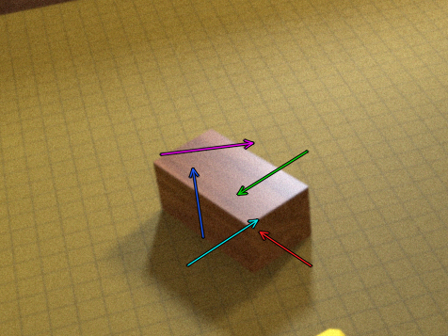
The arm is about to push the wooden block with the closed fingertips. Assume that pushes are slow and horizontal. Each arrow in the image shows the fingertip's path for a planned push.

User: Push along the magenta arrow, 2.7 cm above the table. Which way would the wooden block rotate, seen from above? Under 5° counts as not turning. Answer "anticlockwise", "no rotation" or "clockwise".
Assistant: clockwise
